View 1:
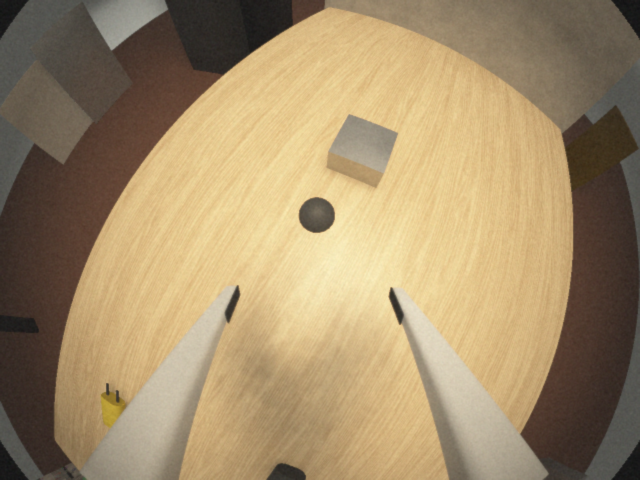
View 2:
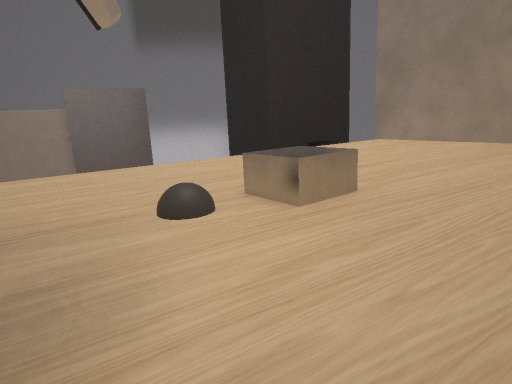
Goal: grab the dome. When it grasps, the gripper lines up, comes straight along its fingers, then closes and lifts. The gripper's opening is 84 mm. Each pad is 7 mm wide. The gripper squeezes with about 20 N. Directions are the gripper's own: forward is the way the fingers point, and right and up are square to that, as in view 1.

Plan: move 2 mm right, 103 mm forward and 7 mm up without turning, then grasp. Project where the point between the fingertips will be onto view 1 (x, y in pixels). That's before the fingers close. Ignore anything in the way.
(317, 215)

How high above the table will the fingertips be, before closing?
12 mm

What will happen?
It slips out of the fingers as they lift.

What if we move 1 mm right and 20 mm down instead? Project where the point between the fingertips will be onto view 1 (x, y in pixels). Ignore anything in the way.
(315, 318)

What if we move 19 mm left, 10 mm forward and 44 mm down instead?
(286, 331)
